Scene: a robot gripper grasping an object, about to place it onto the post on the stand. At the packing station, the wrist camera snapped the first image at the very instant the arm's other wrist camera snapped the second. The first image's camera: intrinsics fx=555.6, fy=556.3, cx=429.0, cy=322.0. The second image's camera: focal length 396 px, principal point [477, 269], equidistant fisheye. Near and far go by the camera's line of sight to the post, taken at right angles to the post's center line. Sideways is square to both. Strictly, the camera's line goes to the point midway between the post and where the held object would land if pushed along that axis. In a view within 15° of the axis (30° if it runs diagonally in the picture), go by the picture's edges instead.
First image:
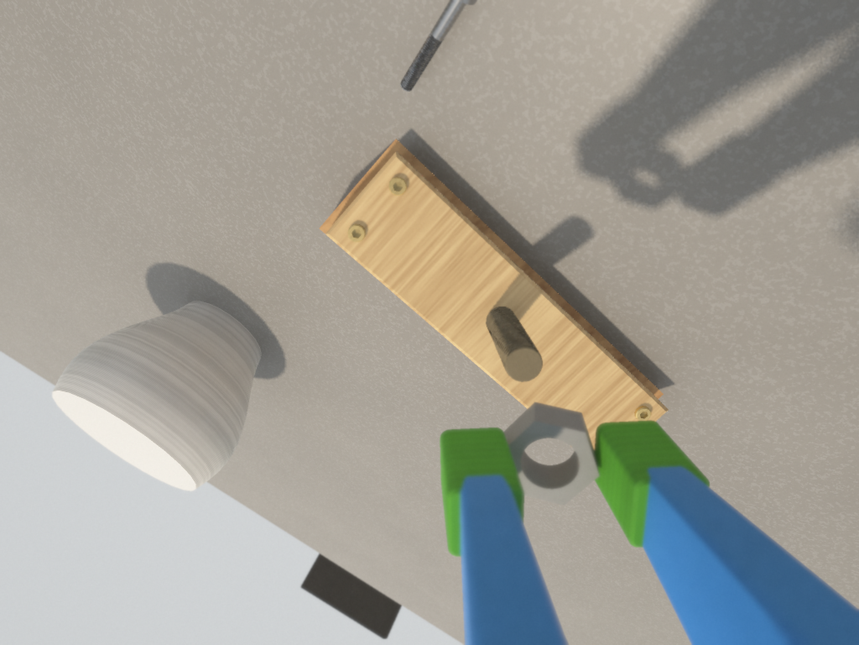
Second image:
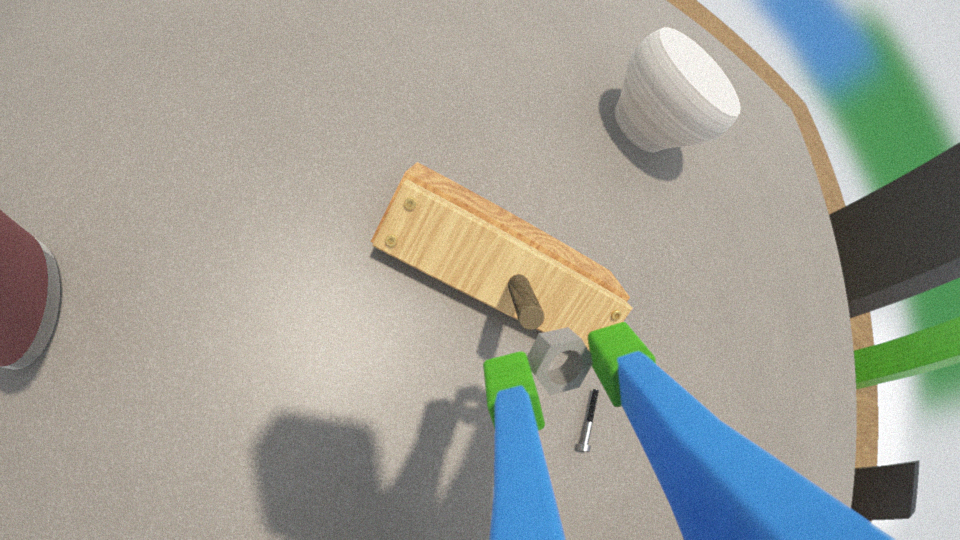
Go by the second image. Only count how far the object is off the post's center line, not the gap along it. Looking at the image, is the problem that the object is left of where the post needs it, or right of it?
It's right of it.
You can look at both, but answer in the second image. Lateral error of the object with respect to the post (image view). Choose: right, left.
Right
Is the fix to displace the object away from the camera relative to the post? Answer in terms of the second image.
Yes
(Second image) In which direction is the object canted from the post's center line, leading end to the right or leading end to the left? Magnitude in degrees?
left, 12°
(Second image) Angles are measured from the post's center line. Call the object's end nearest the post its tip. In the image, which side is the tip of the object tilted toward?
Left
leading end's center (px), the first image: [548, 441]
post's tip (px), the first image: [524, 365]
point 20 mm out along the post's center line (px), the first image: [548, 409]
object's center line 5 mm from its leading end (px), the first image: [549, 457]
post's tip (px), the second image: [531, 318]
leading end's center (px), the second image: [553, 354]
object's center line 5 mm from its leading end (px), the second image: [562, 364]
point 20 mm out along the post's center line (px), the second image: [545, 352]
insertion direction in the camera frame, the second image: [-0.04, -0.31, 0.95]
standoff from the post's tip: 26.0 mm
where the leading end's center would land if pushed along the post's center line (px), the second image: [534, 309]
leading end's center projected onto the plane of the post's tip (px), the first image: [518, 376]
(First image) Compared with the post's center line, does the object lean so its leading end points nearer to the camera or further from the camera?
further
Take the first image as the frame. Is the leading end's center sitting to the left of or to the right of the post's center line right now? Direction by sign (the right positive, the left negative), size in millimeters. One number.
-2.3
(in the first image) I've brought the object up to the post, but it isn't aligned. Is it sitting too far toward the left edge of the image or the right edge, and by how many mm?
The left edge, 2.3 mm
